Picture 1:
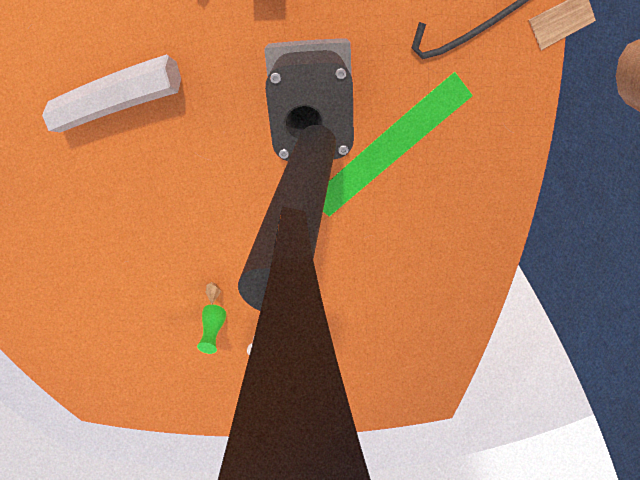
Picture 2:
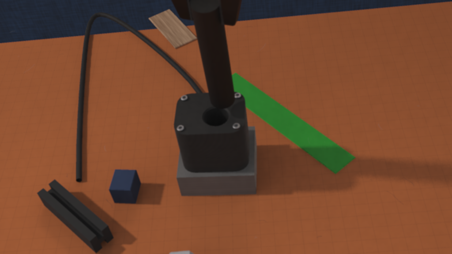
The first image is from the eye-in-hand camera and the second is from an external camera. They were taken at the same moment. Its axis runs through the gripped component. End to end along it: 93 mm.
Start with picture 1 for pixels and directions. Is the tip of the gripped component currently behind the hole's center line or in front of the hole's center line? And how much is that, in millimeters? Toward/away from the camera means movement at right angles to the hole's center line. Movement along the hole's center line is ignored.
behind, 5.3 mm
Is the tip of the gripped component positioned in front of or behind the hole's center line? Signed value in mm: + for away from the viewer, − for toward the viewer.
+5.3
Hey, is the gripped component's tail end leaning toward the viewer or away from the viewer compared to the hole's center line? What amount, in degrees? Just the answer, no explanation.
away, 1 deg
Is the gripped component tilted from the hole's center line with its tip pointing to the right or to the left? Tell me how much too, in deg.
right, 9 deg
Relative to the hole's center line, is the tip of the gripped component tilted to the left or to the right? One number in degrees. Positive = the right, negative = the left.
+9
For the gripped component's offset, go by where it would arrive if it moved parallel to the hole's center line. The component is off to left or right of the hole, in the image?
Right
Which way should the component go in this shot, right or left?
It should go left.
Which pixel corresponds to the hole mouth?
[304, 124]
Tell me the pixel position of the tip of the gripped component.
[317, 142]
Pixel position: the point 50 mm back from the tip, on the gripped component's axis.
[299, 200]
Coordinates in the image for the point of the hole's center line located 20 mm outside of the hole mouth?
[303, 139]
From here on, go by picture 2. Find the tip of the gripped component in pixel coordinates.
[222, 98]
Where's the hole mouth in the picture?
[216, 115]
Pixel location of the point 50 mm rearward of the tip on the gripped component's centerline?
[214, 51]
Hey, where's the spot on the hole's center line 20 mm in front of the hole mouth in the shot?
[212, 95]
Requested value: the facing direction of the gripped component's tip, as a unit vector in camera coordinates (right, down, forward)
[0.10, 0.55, 0.83]
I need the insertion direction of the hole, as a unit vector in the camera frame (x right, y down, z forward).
[0.10, 0.67, 0.74]
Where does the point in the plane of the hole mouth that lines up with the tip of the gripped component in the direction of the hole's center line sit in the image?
[224, 109]
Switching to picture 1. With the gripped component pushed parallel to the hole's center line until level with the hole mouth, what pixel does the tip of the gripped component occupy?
[316, 133]
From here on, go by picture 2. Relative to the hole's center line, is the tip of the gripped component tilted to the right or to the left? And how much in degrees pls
right, 1 deg
